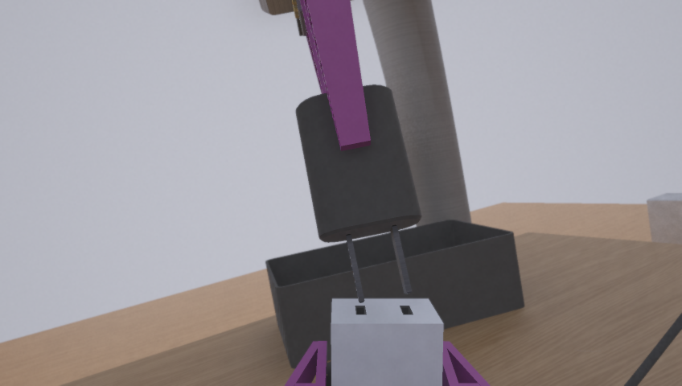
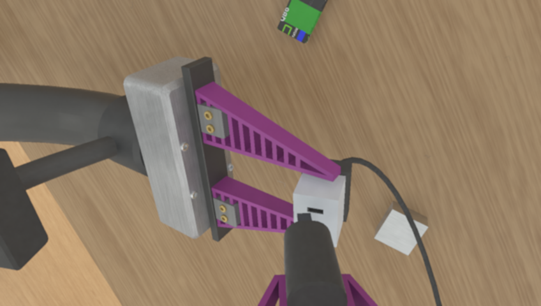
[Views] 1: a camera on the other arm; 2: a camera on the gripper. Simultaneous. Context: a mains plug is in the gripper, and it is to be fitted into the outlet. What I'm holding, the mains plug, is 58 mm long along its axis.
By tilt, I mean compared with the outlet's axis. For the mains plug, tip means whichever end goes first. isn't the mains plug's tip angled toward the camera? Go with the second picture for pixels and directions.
no
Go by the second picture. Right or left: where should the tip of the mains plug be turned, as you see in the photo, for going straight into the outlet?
right
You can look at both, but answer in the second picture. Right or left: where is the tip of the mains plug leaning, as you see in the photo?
left
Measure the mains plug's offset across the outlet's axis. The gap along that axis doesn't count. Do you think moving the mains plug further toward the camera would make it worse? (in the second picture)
No
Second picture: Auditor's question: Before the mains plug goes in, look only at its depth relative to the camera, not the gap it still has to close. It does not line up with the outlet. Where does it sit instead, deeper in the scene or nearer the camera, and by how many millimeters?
Deeper in the scene, 1.1 mm
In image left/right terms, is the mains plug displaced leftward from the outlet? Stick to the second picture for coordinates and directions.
Yes
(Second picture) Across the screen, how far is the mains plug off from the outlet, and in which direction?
4.3 mm to the left
